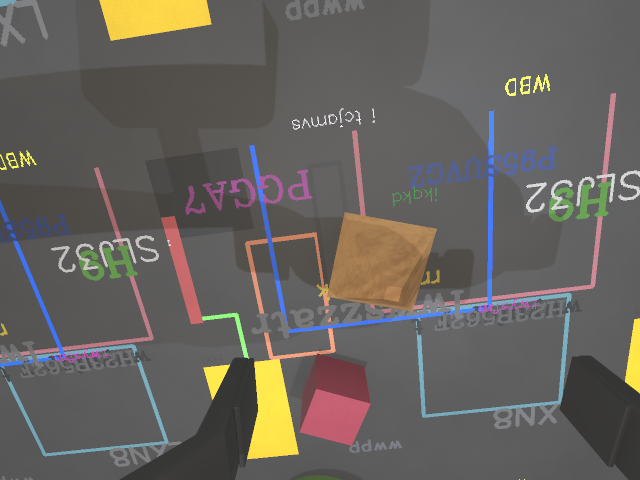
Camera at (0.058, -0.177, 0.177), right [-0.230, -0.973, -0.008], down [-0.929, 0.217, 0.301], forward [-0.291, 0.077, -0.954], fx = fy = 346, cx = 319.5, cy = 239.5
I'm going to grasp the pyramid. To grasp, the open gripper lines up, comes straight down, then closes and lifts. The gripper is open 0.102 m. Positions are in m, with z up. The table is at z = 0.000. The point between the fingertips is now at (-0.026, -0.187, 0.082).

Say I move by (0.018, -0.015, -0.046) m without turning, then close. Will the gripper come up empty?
Yes.
